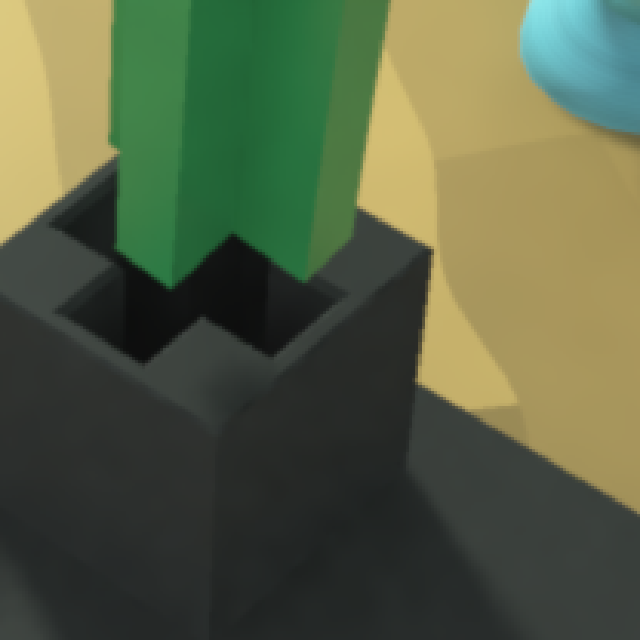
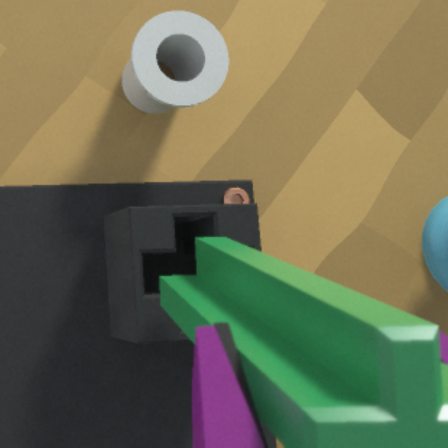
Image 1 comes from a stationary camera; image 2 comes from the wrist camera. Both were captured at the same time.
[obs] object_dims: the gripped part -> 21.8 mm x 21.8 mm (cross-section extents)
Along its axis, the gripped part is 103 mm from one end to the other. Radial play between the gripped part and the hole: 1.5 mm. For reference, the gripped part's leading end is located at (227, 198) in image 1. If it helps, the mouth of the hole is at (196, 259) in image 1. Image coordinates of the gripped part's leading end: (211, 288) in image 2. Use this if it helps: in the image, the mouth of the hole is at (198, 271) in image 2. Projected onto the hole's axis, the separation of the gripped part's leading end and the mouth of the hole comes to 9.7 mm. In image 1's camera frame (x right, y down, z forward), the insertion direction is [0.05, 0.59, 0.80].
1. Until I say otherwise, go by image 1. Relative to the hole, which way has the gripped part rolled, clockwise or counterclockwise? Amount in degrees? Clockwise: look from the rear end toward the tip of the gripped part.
0 degrees
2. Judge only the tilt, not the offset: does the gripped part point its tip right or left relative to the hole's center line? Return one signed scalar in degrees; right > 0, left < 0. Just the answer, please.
-2
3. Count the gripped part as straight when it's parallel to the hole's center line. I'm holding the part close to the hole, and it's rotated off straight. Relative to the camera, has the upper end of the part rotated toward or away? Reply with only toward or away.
toward
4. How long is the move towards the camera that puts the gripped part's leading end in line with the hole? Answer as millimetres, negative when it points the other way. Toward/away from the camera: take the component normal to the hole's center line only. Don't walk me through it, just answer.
-2.7
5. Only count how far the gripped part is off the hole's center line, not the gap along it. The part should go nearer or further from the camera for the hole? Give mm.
Further, 2.7 mm.
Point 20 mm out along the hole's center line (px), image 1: (201, 81)
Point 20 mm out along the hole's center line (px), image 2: (228, 270)
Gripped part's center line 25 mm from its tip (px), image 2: (238, 308)
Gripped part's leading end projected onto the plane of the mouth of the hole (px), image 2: (197, 288)
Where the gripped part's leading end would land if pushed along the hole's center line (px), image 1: (224, 281)
